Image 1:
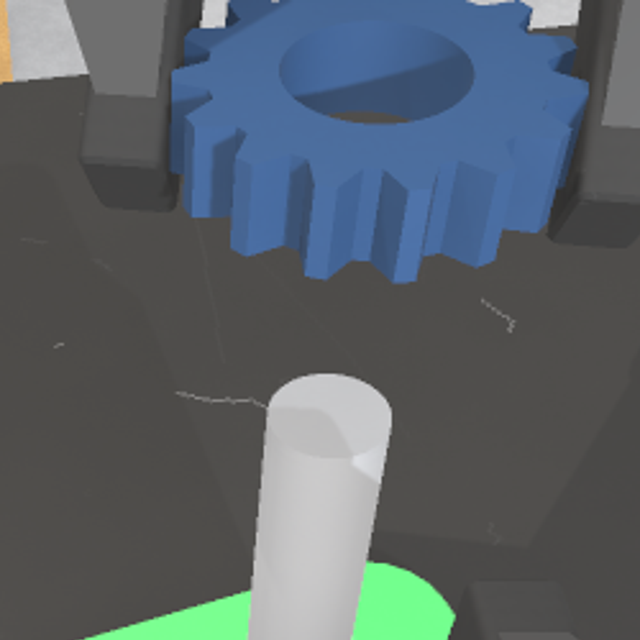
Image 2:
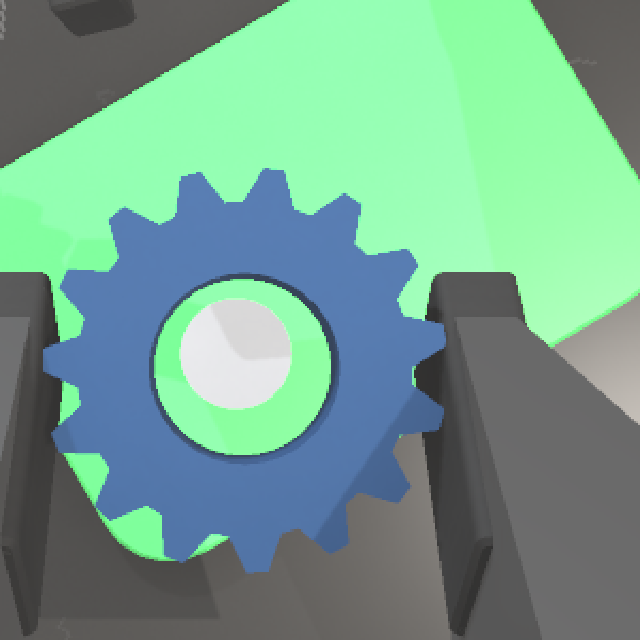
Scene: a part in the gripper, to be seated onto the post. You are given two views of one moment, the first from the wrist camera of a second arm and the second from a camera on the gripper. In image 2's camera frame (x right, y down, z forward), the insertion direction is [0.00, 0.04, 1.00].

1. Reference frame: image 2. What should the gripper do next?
It's lined up and straight, so push it straight on.
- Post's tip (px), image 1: [329, 415]
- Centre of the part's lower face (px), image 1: [363, 161]
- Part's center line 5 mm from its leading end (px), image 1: [370, 110]
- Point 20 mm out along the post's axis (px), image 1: [350, 256]
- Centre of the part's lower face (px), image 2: [242, 367]
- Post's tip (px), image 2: [236, 353]
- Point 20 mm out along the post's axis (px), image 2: [239, 354]
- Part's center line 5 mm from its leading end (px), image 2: [243, 367]
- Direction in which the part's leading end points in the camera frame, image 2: [0.00, 0.04, 1.00]
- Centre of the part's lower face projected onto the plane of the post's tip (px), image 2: [236, 363]
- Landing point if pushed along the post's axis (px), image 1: [329, 407]
